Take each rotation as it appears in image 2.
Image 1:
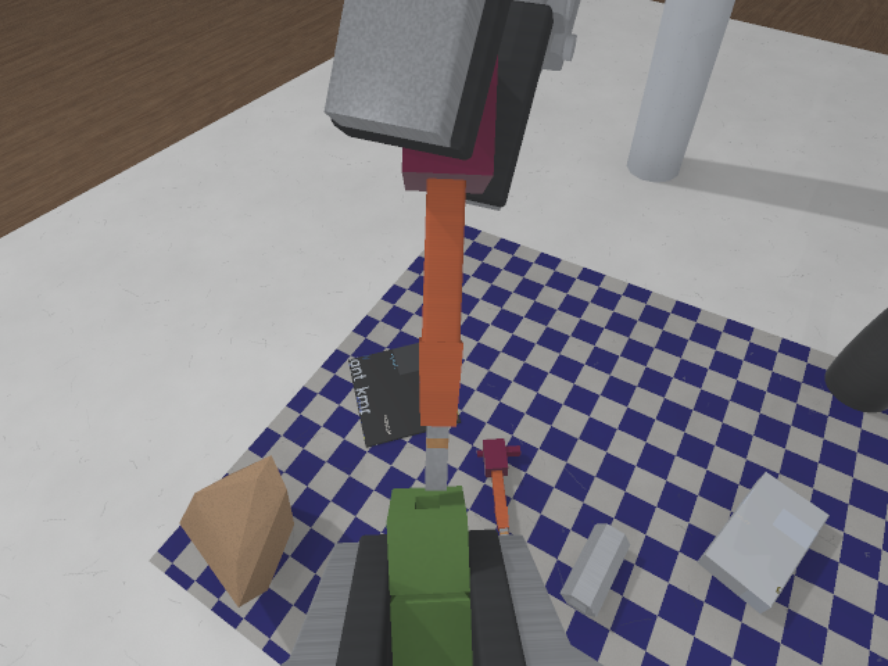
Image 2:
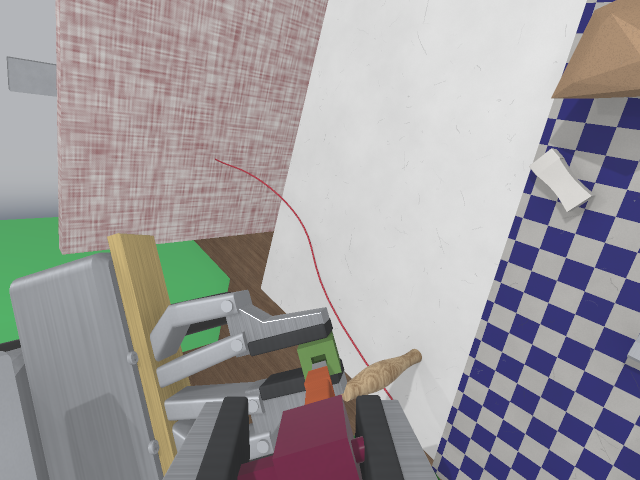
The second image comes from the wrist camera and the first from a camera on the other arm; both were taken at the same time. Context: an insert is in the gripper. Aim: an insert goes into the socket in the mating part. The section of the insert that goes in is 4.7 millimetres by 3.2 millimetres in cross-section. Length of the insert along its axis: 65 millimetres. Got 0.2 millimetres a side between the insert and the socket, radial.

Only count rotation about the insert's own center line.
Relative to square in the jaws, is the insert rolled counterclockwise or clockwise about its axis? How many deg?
16 deg counterclockwise
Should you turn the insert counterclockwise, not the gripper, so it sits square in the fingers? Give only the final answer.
No
